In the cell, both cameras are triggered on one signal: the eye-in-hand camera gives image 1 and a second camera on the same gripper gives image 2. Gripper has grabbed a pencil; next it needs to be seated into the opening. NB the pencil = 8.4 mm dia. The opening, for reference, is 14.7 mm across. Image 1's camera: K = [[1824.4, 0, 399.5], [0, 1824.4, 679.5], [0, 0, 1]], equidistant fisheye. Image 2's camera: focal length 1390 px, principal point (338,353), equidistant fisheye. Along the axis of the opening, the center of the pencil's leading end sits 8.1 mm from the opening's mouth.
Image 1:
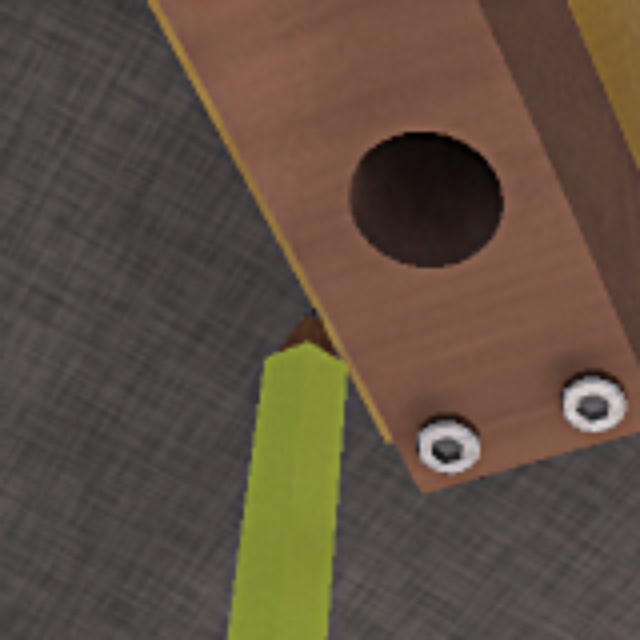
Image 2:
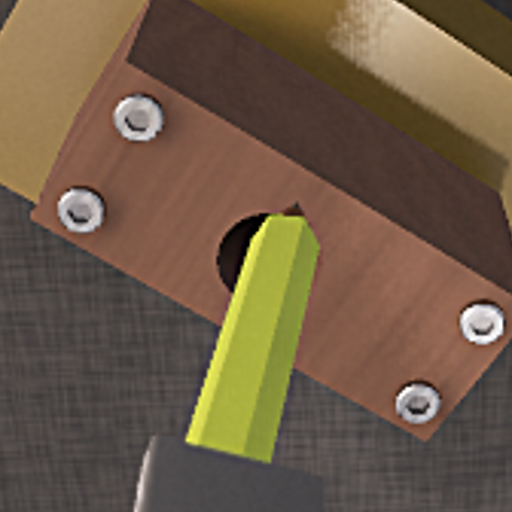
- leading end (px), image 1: (312,310)
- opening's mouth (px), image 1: (425,201)
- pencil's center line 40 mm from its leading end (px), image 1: (281,601)
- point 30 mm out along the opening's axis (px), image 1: (387,371)
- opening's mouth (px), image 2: (269,261)
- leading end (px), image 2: (296,205)
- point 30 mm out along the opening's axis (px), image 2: (262,370)
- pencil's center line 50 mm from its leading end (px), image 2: (238,413)
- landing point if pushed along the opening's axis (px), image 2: (297,181)
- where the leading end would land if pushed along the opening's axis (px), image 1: (325,268)
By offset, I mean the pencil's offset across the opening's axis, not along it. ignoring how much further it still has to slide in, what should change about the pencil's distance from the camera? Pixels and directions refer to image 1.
make it closer
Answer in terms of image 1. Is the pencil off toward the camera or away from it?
away
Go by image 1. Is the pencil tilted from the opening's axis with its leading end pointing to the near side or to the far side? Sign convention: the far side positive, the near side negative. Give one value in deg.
-1
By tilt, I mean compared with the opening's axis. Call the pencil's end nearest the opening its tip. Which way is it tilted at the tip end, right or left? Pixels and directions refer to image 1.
left
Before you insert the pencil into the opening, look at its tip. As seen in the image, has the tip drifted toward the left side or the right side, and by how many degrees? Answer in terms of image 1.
The left side, 6 degrees
